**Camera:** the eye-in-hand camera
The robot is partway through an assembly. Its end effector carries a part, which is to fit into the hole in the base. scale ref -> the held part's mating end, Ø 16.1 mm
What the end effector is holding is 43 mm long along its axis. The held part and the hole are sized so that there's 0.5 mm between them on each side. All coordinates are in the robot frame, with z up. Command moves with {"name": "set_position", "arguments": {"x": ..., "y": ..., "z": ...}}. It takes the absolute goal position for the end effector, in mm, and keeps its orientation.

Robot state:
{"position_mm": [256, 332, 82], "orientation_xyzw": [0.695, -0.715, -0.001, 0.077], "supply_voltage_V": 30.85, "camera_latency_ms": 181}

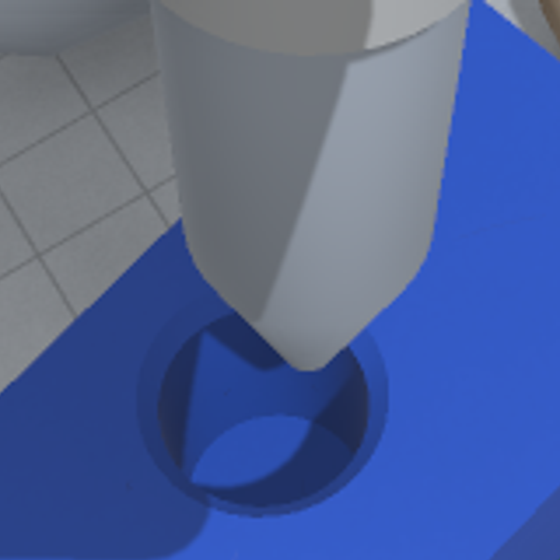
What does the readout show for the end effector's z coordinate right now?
82
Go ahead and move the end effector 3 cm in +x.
{"name": "set_position", "arguments": {"x": 286, "y": 332, "z": 82}}
